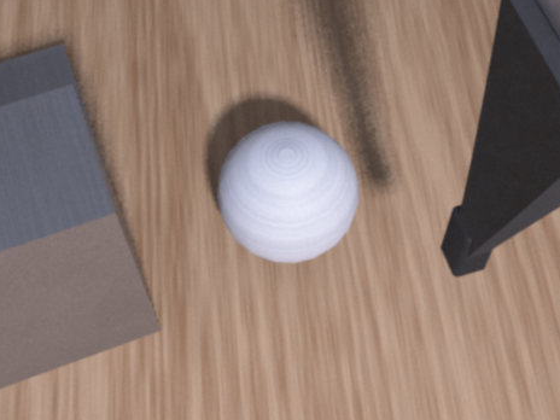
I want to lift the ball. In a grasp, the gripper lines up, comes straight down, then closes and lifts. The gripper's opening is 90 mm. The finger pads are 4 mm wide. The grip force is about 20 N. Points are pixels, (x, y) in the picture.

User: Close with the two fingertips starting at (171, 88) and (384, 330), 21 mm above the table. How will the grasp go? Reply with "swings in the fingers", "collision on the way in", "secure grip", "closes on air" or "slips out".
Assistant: secure grip
